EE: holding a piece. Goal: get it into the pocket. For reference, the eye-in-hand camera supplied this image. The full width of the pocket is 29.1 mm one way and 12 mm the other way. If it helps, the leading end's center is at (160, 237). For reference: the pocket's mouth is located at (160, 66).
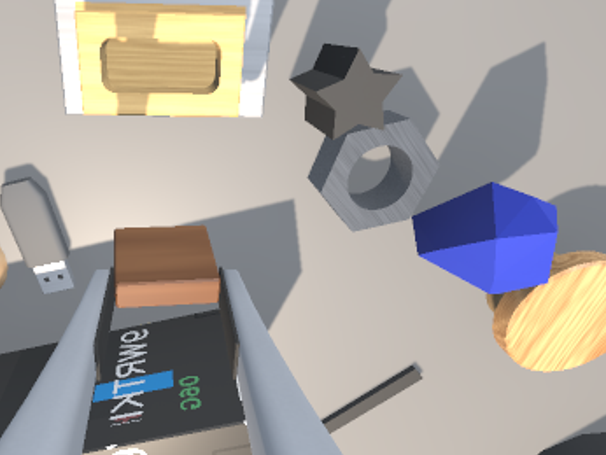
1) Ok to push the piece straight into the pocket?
Not yet. Tilt the piece's back end 5° left and 10° up in the image, pivoting on its leading end. Move the piece 40.8 mm up in the image. Then push it straight in.
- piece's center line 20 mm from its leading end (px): (166, 283)
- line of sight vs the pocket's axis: 4°
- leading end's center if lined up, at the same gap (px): (160, 69)
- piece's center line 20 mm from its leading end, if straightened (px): (159, 270)
